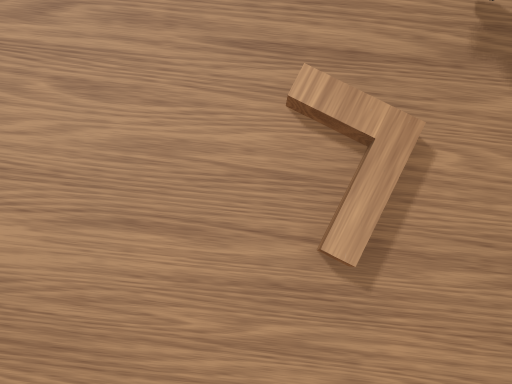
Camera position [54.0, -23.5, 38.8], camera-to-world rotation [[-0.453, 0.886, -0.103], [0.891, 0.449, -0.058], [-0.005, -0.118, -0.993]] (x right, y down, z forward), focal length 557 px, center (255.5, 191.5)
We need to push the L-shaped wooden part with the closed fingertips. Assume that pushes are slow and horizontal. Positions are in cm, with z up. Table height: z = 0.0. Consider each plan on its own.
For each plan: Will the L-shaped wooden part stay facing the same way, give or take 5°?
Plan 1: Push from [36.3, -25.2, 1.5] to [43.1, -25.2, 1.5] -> No.
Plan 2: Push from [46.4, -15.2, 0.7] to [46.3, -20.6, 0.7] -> No.
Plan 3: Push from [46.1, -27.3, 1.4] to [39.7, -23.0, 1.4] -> No.
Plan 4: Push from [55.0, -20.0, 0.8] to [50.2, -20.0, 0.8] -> Yes.
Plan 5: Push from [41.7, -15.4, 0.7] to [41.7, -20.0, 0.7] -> No.
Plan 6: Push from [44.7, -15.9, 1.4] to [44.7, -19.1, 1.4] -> Yes.
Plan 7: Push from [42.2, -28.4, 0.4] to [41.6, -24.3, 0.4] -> No.
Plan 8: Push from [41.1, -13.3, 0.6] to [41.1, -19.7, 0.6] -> No.
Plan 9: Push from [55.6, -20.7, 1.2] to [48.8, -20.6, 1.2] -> Yes.
